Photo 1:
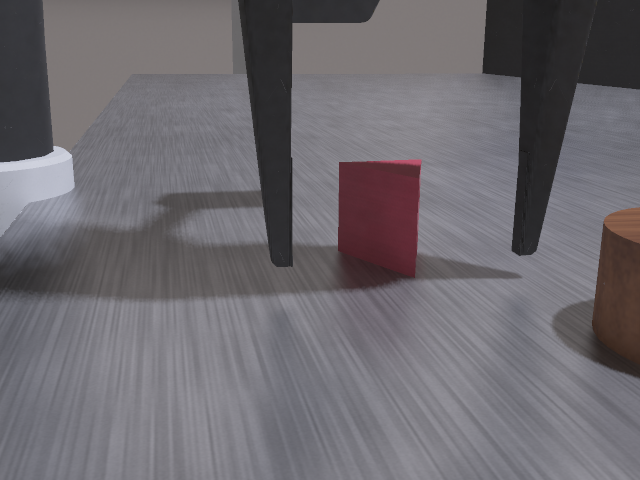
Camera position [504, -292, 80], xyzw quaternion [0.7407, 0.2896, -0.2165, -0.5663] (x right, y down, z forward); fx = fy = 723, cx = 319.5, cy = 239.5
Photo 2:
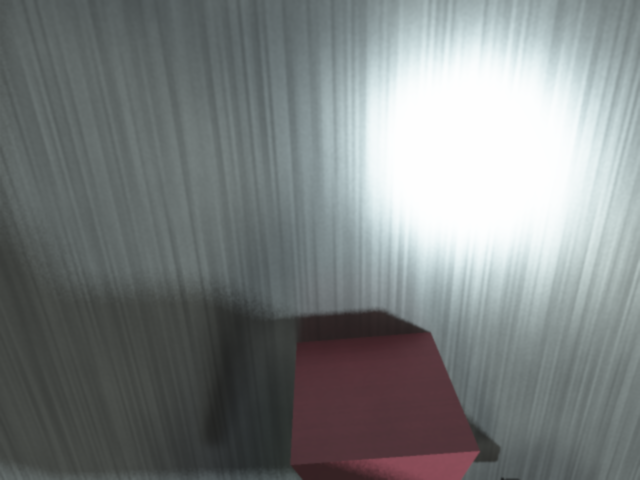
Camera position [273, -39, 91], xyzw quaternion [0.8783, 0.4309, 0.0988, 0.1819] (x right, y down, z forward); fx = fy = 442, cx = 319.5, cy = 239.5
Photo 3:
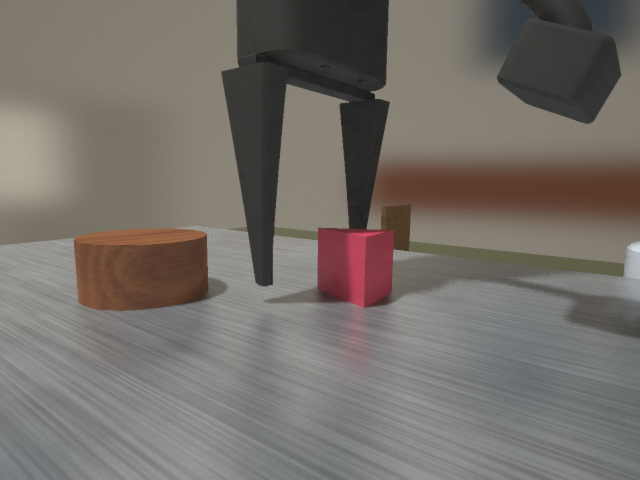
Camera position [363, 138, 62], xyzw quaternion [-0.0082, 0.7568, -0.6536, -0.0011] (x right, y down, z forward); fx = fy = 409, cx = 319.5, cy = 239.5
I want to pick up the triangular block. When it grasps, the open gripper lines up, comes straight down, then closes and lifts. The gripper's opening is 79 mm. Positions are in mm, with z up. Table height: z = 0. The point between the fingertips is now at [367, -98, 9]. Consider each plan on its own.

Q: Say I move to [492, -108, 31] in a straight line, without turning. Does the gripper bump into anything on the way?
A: Yes.

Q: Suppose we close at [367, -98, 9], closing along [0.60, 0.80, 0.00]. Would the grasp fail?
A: Yes.

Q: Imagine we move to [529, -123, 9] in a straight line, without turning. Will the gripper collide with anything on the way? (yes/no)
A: yes

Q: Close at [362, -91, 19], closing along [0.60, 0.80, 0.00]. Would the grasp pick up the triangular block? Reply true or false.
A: true

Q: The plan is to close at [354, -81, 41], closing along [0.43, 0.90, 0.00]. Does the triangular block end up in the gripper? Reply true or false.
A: false

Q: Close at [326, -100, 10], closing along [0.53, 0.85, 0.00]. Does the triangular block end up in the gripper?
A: No

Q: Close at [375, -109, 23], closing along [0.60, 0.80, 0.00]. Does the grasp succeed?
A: No.

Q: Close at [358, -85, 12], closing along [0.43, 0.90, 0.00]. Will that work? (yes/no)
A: yes

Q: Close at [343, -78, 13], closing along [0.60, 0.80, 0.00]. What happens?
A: It's held firmly, and lifts cleanly.

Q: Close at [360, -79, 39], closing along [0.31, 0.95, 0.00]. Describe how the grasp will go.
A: The fingers miss it, and close on air.

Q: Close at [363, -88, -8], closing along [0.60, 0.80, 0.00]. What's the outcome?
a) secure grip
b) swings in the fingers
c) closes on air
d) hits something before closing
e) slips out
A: d
